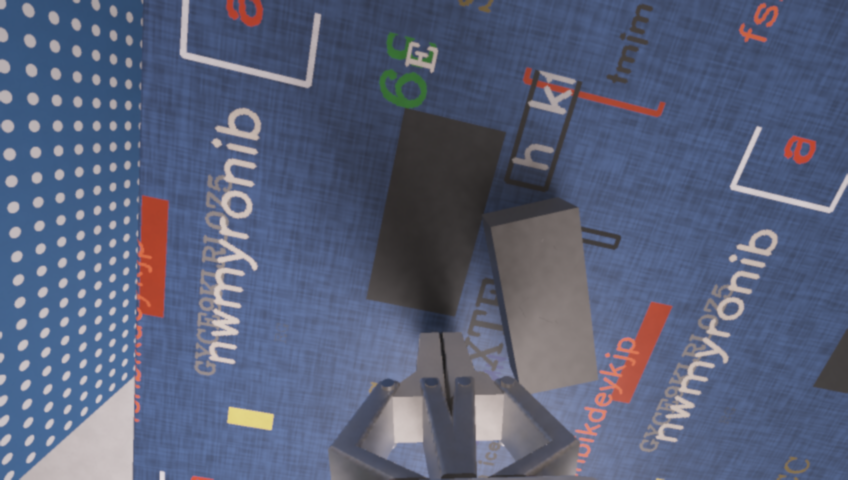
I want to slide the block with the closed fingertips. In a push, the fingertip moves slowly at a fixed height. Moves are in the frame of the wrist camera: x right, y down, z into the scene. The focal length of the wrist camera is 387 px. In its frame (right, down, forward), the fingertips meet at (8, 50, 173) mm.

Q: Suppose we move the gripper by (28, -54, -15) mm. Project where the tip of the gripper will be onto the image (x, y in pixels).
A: (510, 229)

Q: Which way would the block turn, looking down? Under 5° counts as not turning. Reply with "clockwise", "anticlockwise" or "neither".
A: clockwise

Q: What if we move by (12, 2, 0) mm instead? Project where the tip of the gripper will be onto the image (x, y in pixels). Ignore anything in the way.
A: (467, 355)
